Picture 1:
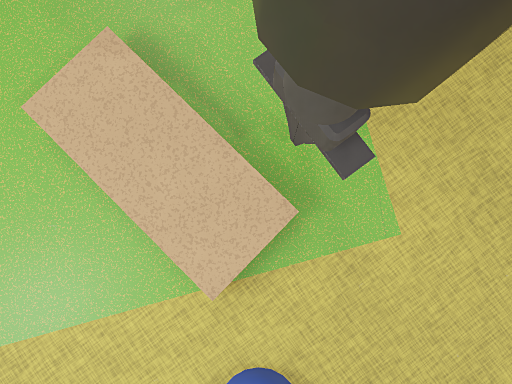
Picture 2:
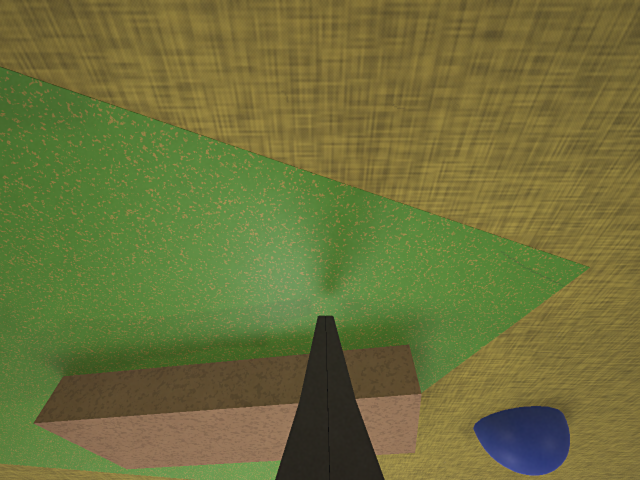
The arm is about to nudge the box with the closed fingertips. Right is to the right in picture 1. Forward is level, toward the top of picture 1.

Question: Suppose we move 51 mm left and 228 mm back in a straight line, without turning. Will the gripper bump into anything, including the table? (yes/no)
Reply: yes
